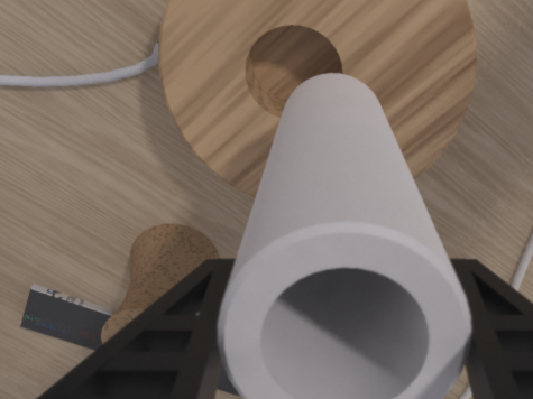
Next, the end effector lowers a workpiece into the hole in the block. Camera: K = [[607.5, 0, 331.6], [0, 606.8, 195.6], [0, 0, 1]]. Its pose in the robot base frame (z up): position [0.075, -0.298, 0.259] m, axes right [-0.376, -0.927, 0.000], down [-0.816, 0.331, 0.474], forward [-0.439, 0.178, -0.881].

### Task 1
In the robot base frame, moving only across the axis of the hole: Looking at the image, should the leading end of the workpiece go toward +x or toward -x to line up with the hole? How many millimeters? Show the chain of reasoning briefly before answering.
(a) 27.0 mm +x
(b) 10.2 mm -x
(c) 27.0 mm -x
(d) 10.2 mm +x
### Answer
Move to the right ≈ -15.4 mm, along [-0.47, -0.88, 0.00]
Move further from the camera ≈ -3.4 mm, along [-0.88, 0.47, 0.00]
x: -15.4 × -0.47 + -3.4 × -0.88 = 10.2 mm
Answer: d
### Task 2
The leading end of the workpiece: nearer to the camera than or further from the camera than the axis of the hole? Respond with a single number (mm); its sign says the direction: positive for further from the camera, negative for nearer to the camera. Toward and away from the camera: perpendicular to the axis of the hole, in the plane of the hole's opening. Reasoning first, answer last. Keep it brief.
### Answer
Tip at (332, 124), hole at (294, 74)
Gap along the axis ≈ 40.3 mm
Pushed straight in, it lands at (332, 86)
Its miss has a component of 8.6 px further from the camera
Scale that way ≈ 2.48 px/mm
Offset = 8.6 / 2.48 = 3.5 mm
Answer: 3.5
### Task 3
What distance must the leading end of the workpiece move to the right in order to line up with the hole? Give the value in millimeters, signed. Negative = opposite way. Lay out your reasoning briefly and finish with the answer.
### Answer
Tip at (332, 124), hole at (294, 74)
Gap along the axis ≈ 40.3 mm
Pushed straight in, it lands at (332, 86)
Its miss has a component of 39.6 px to the right
Scale that way ≈ 2.57 px/mm
Offset = 39.6 / 2.57 = 15.4 mm
Answer: -15.4
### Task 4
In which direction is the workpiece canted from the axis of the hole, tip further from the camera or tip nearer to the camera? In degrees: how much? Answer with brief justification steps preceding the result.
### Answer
If it were straight, the workpiece would be seen about 22° from end-on
It's seen about 13° from end-on
Its rear end leans 22 - 13 = 9° nearer to the camera, so its tip points further from the camera
Answer: further, 9°
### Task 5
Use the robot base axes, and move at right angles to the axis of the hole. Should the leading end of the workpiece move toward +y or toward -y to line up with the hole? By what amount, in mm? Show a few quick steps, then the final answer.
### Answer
Move to the right ≈ -15.4 mm, along [-0.47, -0.88, 0.00]
Move further from the camera ≈ -3.4 mm, along [-0.88, 0.47, 0.00]
y: -15.4 × -0.88 + -3.4 × 0.47 = 12.0 mm
Answer: +y, 12.0 mm
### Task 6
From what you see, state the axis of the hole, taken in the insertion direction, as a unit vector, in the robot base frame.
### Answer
[0.00, 0.00, -1.00]
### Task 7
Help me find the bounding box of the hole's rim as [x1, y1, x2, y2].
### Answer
[245, 25, 342, 120]
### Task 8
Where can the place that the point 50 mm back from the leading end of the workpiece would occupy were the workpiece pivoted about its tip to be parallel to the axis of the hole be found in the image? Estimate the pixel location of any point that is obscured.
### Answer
(332, 195)
